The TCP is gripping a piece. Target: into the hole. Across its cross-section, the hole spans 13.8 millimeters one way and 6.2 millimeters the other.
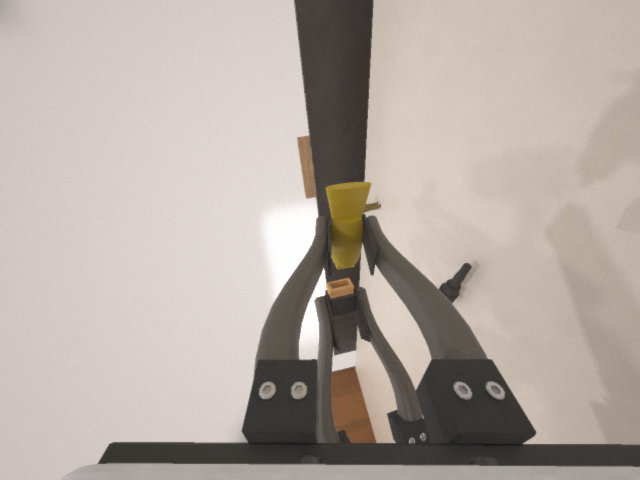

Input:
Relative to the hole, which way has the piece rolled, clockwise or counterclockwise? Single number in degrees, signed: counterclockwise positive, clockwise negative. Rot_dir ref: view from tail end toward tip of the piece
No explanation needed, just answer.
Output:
-2
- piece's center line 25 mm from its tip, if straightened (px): [344, 233]
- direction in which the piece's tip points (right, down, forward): [0.02, 0.82, 0.57]
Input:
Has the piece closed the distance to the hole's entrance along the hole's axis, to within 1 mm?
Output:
no
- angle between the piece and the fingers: 90 deg
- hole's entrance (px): [339, 284]
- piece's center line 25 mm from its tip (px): [346, 235]
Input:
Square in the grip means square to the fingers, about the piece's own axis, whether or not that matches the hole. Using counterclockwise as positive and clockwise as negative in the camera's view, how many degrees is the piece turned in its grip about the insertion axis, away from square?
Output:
+14°
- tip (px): [344, 266]
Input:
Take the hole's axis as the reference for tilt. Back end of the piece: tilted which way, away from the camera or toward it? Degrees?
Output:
Toward the camera, 7°
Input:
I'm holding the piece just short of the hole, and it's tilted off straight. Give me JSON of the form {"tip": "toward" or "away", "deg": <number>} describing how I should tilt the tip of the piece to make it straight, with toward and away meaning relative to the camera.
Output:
{"tip": "toward", "deg": 7}
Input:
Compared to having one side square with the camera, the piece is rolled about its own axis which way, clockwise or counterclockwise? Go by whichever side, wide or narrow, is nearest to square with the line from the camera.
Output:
counterclockwise
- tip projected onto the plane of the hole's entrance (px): [344, 284]
